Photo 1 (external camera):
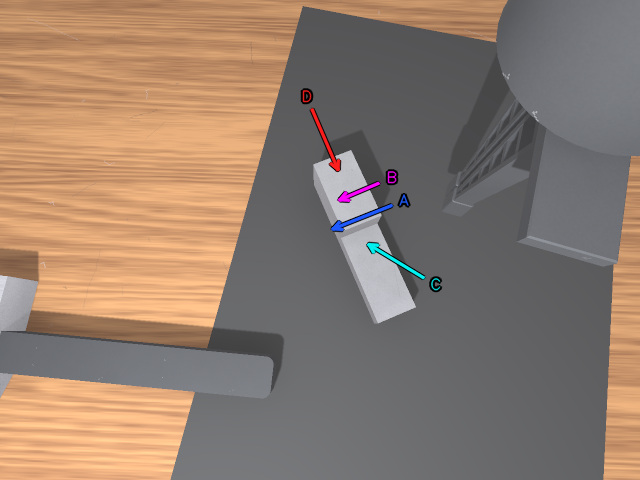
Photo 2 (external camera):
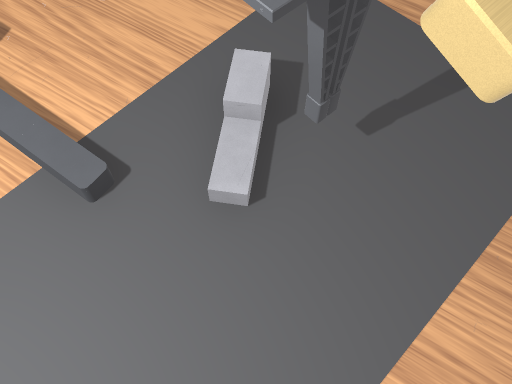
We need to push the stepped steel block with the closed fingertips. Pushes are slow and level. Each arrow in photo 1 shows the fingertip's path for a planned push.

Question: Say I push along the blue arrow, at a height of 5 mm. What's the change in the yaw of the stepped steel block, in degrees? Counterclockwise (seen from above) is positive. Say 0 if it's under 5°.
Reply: 30
